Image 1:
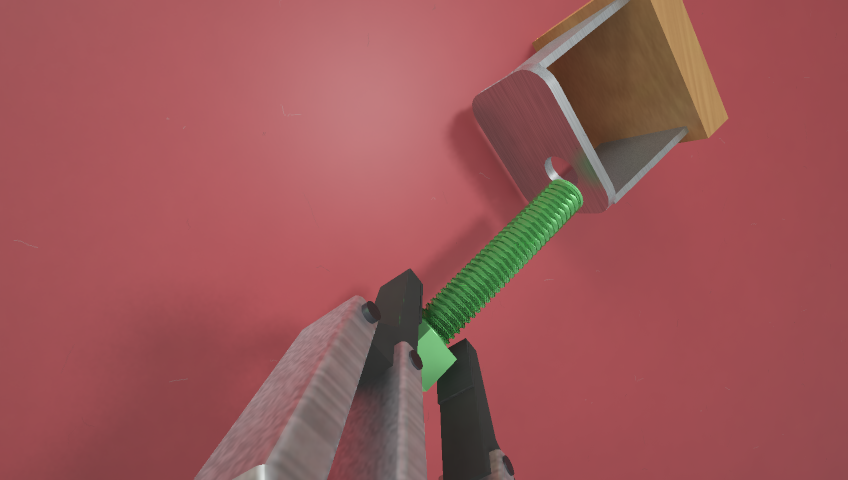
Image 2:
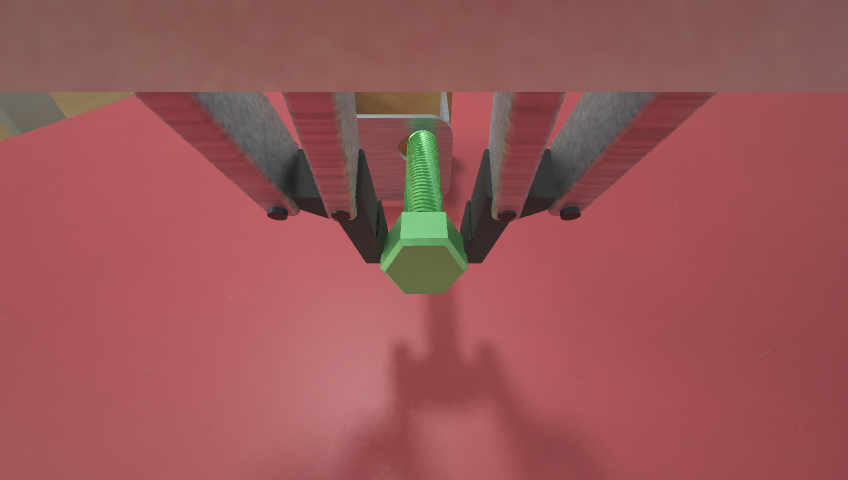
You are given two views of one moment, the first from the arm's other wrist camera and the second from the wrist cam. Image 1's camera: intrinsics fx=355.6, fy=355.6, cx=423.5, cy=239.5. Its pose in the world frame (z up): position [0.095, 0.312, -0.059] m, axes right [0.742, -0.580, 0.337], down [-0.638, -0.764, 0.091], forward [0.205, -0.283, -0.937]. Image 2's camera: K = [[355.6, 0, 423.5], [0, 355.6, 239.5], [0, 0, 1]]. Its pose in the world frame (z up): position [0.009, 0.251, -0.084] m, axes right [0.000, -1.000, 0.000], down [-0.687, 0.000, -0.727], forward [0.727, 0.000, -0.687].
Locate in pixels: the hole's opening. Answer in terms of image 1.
(560, 173)
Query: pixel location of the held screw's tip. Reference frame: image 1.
(566, 193)
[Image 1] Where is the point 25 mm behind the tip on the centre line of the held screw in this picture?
(526, 233)
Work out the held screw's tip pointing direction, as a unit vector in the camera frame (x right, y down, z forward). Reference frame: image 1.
[0.72, -0.65, 0.26]
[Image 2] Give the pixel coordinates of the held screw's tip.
(422, 144)
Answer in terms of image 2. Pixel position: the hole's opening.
(413, 149)
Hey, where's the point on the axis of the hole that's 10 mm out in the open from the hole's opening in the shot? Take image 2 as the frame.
(412, 158)
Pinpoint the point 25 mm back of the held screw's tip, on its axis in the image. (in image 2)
(422, 167)
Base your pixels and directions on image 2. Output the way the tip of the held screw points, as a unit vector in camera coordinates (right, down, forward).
[-0.01, -0.64, 0.76]
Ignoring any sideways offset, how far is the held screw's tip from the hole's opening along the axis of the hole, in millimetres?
8.0 mm
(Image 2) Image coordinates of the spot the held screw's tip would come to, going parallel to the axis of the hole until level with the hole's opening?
(422, 136)
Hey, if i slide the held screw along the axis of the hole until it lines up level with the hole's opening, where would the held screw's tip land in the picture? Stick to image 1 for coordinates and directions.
(579, 181)
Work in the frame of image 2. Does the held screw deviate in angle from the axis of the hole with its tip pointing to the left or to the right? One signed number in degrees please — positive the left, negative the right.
0
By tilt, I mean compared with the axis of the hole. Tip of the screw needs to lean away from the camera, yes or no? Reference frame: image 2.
No
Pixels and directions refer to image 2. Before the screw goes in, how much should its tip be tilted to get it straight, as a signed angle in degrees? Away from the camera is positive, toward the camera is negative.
-3°
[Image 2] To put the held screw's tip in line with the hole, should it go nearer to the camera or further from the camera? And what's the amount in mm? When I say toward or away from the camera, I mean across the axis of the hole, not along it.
further, 7.6 mm
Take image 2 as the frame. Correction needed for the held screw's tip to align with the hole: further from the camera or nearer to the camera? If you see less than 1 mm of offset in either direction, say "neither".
further
